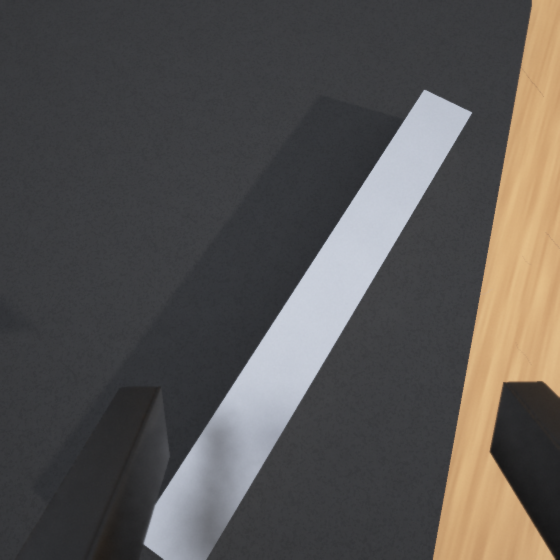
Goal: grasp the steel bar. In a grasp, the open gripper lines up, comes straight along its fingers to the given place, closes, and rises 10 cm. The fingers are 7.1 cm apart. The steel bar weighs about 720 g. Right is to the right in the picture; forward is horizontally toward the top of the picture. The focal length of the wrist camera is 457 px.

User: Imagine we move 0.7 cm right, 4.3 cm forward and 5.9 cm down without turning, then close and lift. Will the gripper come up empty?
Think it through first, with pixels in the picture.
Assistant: Open fingertips: (231, 303) and (424, 300)
Their height above the table: 1.8 cm
Way in: clear.
The fingers overlap it by 1.2 cm from their tips.
They meet a corner or a slope.
That's too steep for friction to hold.
Answer: Yes.

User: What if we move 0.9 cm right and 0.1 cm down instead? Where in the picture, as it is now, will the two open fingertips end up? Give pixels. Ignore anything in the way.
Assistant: (208, 424) and (535, 419)

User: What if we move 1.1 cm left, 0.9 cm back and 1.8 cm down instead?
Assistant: (135, 463) and (425, 459)

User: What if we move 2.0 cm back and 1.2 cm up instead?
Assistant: (140, 539) and (542, 533)
